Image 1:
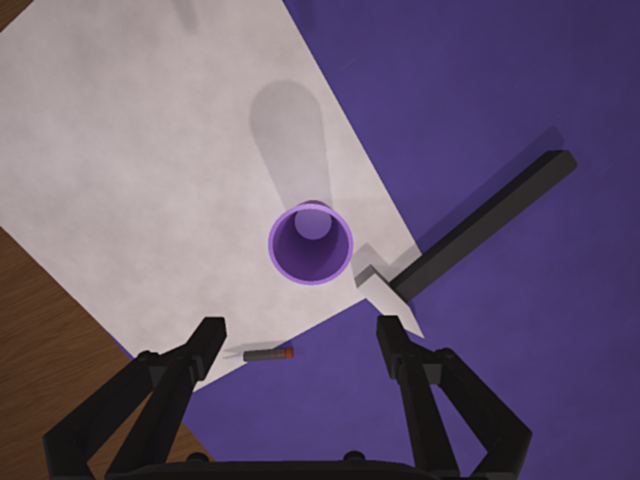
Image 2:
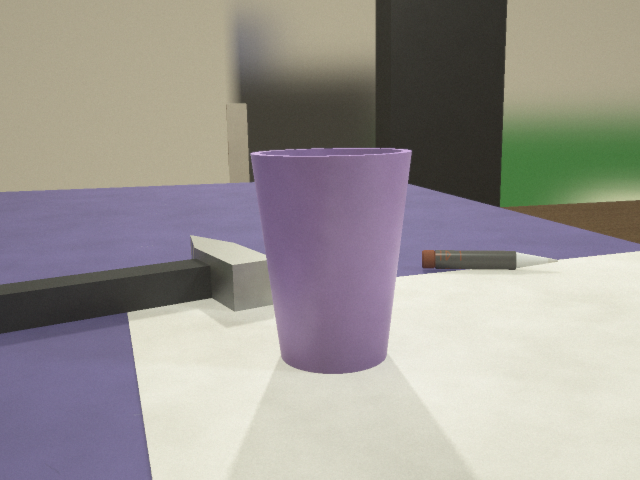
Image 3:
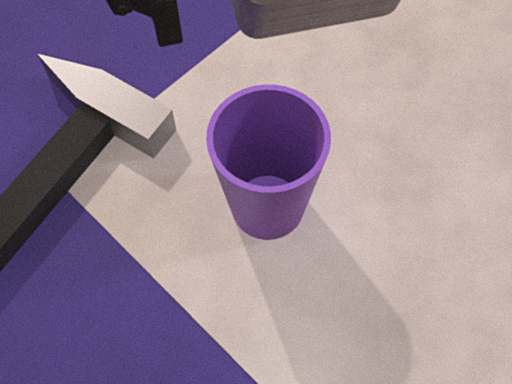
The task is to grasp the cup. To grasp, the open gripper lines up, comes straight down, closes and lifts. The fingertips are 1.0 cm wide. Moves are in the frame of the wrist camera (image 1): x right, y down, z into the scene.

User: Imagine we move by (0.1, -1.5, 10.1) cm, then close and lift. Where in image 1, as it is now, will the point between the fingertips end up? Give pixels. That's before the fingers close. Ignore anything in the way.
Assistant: (310, 273)

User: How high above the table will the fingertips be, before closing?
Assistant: 6.2 cm

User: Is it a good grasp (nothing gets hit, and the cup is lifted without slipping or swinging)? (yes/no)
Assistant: no

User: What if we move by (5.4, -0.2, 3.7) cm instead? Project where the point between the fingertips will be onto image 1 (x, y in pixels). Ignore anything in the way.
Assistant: (388, 304)

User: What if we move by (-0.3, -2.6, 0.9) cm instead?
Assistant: (297, 273)

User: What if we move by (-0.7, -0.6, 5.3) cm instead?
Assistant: (296, 293)

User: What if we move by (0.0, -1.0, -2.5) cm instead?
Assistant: (297, 322)
